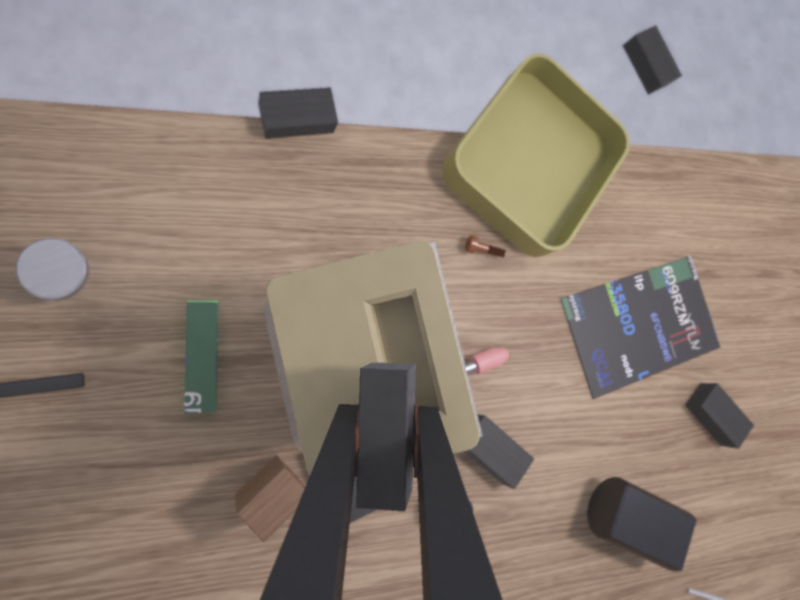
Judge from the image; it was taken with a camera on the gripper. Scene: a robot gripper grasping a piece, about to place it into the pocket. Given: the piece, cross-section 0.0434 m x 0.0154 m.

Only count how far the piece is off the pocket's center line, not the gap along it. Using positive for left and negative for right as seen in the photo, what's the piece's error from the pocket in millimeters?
+4 mm
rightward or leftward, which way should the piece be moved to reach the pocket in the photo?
rightward
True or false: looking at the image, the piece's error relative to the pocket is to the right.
False
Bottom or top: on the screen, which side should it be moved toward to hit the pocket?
top
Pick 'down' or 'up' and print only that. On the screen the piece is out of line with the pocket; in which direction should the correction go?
up
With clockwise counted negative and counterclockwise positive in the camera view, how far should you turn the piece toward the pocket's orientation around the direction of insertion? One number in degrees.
+15.2°
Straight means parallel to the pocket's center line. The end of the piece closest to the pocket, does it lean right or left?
It leans right.
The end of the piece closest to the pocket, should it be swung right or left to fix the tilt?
It should be swung left.
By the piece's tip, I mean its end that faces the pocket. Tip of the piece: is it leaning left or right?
Right.
